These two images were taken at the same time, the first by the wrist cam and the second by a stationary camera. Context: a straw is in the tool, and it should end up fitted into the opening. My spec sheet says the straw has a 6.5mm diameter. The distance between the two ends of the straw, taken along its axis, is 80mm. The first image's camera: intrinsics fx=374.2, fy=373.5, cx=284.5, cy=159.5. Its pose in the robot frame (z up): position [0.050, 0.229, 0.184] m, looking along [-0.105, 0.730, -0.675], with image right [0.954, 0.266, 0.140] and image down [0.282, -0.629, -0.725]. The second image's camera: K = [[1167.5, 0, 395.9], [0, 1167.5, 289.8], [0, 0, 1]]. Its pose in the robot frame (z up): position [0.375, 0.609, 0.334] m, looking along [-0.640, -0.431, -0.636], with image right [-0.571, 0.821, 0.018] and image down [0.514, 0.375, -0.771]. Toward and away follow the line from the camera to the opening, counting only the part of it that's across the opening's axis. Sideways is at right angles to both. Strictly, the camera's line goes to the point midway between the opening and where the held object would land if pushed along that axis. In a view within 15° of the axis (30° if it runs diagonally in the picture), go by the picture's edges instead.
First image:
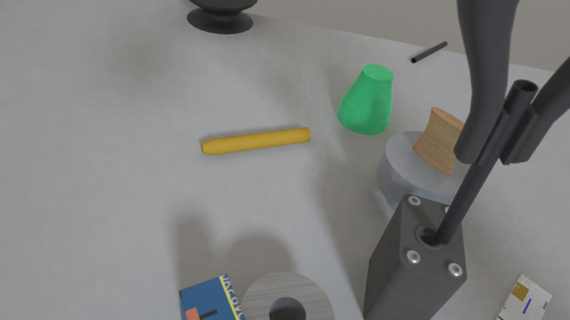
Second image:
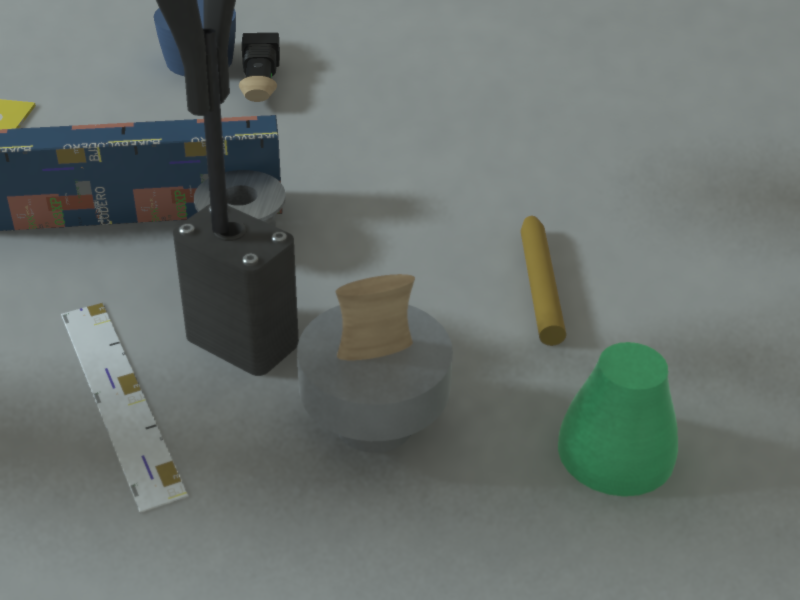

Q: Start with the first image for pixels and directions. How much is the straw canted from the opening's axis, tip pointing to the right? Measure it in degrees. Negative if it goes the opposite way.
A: 4

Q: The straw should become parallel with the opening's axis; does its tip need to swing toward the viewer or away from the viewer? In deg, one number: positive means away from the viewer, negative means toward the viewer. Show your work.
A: If it were straight, the straw would be seen about 46° from end-on
It's seen about 38° from end-on
Its top leans 46 - 38 = 8° toward the viewer, so its tip points away from the viewer
=> -8
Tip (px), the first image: (442, 238)
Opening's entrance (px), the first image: (430, 236)
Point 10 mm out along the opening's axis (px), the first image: (439, 223)
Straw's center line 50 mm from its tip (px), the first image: (485, 159)
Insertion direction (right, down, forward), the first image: [-0.14, 0.72, 0.67]
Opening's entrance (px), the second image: (230, 229)
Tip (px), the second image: (220, 229)
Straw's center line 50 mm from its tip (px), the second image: (211, 110)
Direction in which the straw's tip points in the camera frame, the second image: [-0.01, 0.86, 0.50]
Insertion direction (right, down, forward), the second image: [-0.02, 0.77, 0.64]
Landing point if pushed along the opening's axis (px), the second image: (221, 234)
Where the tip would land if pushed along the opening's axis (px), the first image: (440, 241)

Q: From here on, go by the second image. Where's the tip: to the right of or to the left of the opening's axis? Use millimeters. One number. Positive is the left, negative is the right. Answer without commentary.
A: 3.7

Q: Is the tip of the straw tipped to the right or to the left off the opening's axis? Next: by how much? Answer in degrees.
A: Left, 1°

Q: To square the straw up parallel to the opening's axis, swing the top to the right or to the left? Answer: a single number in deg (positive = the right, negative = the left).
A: -1
